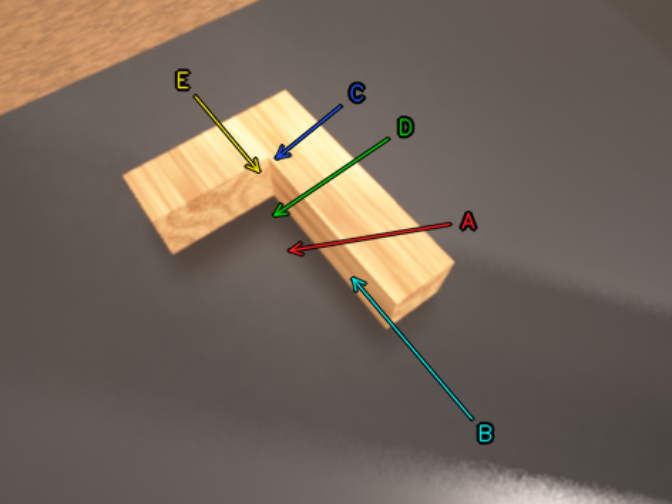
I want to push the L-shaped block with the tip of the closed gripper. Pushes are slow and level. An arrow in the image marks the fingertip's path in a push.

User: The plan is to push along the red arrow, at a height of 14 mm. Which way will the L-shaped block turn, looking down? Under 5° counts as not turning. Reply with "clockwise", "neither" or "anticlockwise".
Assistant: clockwise
